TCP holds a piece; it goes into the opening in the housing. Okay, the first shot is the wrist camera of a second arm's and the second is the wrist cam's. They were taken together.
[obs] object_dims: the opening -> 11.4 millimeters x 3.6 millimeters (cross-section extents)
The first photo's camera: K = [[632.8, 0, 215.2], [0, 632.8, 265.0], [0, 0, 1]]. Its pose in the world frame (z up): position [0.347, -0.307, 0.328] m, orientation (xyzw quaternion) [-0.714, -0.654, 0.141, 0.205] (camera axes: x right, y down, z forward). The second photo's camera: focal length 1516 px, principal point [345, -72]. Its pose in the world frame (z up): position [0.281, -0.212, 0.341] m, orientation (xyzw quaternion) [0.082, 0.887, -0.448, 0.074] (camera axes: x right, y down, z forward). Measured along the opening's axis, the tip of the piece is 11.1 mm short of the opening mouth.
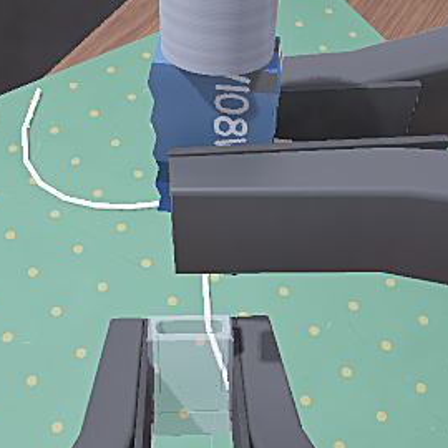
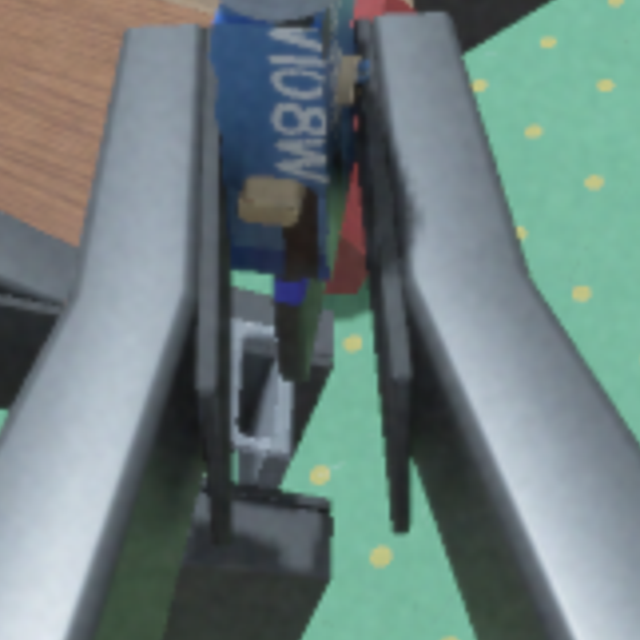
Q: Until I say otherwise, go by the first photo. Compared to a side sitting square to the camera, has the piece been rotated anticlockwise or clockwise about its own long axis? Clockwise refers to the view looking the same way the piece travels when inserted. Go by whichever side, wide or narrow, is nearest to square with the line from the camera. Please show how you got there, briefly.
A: Across its tip, its midline runs from [185, 265] to [238, 270]
Square to the camera, that would run from [185, 267] to [239, 268]
So it's rolled about 5° clockwise
So: Clockwise
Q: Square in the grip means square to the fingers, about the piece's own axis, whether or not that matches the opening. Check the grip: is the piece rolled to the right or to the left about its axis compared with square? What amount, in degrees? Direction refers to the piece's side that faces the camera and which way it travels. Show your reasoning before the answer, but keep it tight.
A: Across its tip, its midline runs from [185, 265] to [238, 270]
Square in the fingers, that would run from [185, 269] to [238, 266]
So it's rolled about 12° to the left
So: 12 degrees left
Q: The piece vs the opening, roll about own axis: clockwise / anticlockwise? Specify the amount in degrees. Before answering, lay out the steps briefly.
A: Across its tip, its midline runs from [185, 265] to [238, 270]
Matched to the opening, that would run from [185, 268] to [239, 267]
So it's rolled about 9° clockwise
So: 9 degrees clockwise
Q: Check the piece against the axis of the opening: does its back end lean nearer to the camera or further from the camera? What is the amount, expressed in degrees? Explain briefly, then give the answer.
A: If it were straight, the piece would be seen about 56° from end-on
It's seen about 39° from end-on
Its back end leans 56 - 39 = 17° nearer to the camera, so its tip points further from the camera
So: 17 degrees nearer
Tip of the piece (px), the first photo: [212, 267]
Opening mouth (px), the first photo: [190, 325]
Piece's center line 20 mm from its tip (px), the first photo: [214, 176]
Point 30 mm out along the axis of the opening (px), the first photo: [187, 164]
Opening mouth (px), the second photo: [259, 384]
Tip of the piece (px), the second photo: [302, 340]
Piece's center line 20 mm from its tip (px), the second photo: [294, 169]
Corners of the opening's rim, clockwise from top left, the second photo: [243, 331], [280, 338], [276, 440], [237, 433]
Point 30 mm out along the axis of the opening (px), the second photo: [350, 151]
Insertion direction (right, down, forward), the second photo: [-0.27, 0.79, 0.55]
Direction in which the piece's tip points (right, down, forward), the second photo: [0.02, 0.82, 0.57]
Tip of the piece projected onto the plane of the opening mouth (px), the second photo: [270, 420]
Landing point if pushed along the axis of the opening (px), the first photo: [211, 321]
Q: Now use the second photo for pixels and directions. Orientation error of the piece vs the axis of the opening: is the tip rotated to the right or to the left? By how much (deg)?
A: 16 degrees right
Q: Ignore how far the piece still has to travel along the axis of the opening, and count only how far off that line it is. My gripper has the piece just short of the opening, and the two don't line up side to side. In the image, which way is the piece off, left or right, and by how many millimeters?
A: Right, 2.1 mm
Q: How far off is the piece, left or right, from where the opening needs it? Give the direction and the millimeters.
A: 2.1 mm right
